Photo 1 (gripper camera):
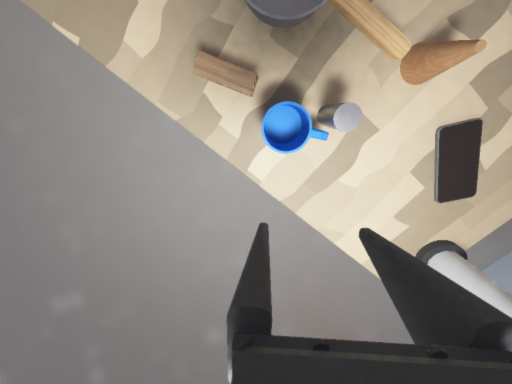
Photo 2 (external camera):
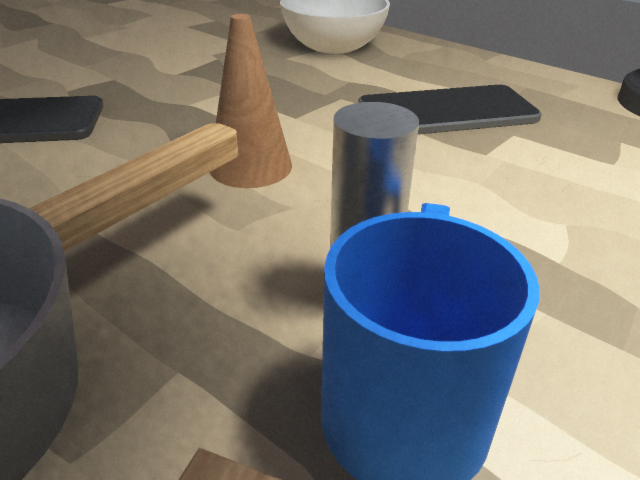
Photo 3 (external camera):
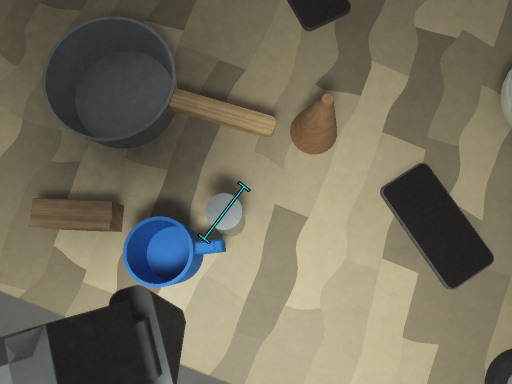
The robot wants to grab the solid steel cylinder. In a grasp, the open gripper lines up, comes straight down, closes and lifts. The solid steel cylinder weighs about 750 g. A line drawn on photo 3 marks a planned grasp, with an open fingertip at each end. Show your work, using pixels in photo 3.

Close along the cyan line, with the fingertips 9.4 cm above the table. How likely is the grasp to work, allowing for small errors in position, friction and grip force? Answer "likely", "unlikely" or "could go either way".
Open fingertips: (204, 238) and (244, 186)
Way in: clear.
The fingers overlap it by 0.4 cm from their tips.
Width at the pads: 3.4 cm
Once gripped, the pads press on it head-on.
Weight: about 750 g
Center of mass: (227, 217), 0.0 cm horizontally from the middle of where it's gripped
The pads can hold that.
Answer: likely
